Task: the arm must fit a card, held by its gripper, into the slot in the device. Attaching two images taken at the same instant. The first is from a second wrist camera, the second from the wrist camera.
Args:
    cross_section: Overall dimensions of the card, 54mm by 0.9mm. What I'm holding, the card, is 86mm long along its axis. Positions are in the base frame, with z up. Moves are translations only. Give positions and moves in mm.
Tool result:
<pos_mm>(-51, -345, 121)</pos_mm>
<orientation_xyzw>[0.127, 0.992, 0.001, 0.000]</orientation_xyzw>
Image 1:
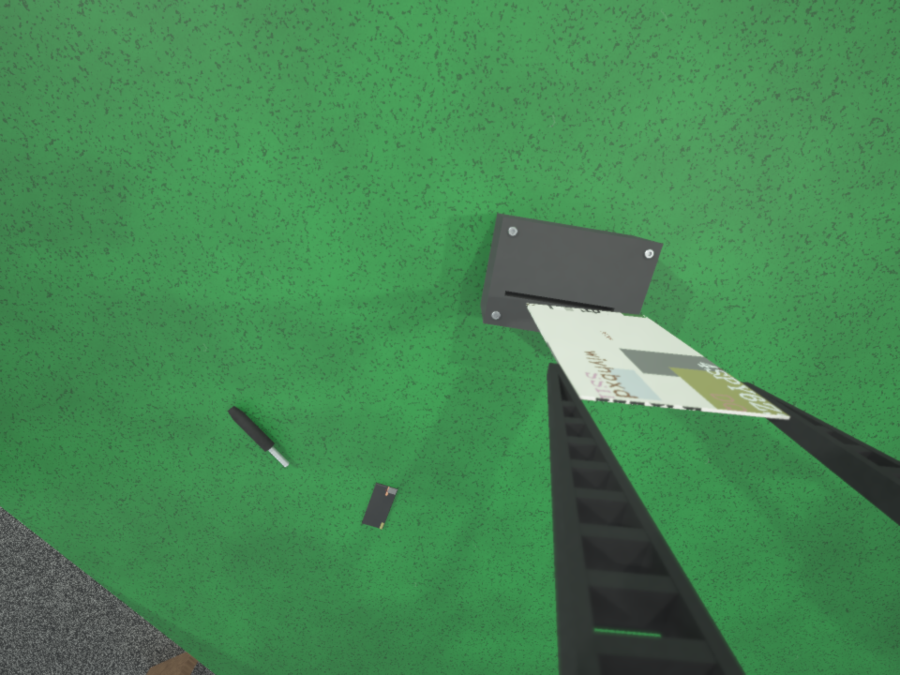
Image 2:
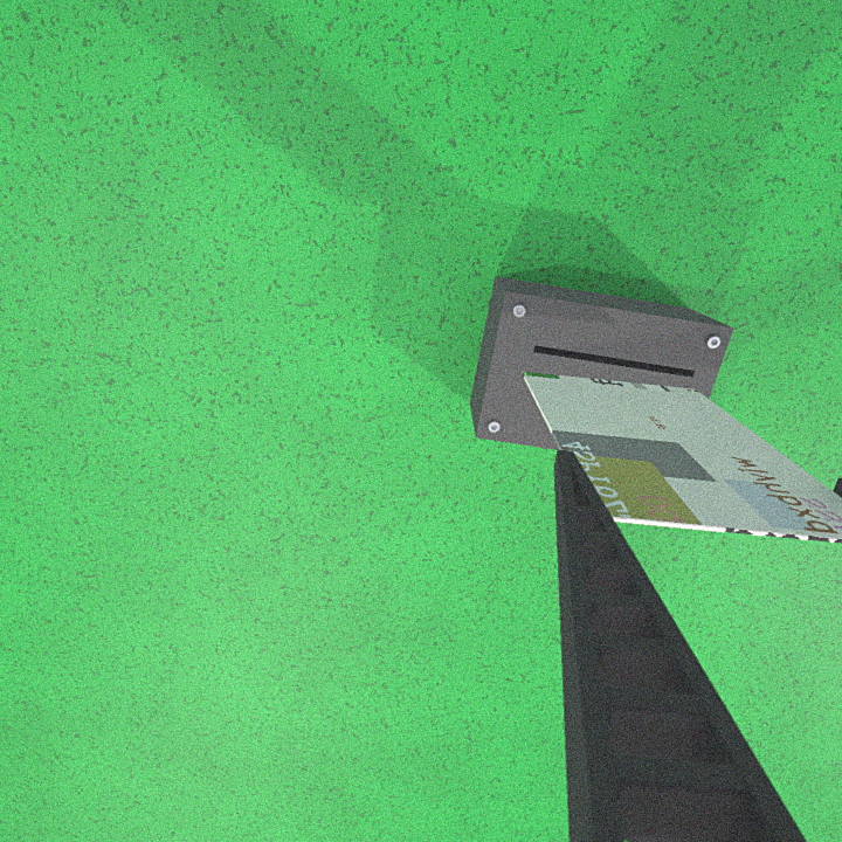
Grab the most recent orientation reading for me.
[0.127, 0.992, 0.001, 0.000]
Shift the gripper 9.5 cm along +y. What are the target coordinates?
(-51, -250, 121)
